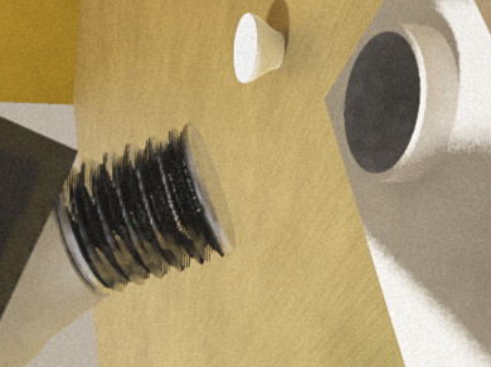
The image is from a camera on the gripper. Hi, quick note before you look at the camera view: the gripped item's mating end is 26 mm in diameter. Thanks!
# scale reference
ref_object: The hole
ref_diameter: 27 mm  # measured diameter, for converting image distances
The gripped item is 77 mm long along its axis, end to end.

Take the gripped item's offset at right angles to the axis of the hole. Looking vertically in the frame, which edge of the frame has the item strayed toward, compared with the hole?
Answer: The bottom edge
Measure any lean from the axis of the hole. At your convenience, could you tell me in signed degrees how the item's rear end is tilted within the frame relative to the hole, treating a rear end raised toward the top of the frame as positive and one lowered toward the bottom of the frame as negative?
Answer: -20°
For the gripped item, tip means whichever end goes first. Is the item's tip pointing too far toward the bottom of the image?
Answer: No
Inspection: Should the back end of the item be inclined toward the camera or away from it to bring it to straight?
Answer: The back end should be inclined 23° toward the camera.
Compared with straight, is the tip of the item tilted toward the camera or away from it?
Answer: The tip is tilted 23° toward the camera.
